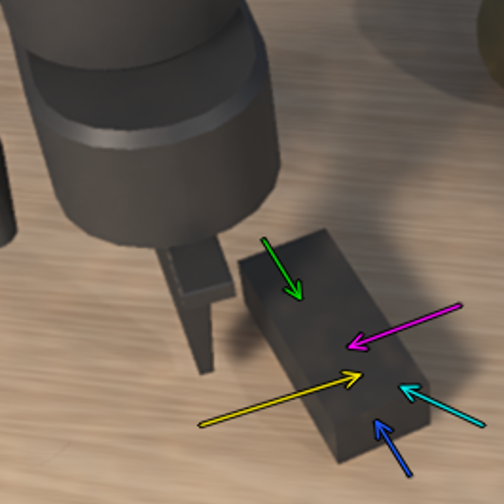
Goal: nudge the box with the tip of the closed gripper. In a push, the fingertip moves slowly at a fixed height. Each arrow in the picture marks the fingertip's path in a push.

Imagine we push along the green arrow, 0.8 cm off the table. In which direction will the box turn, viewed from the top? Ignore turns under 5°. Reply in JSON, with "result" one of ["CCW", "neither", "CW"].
{"result": "neither"}
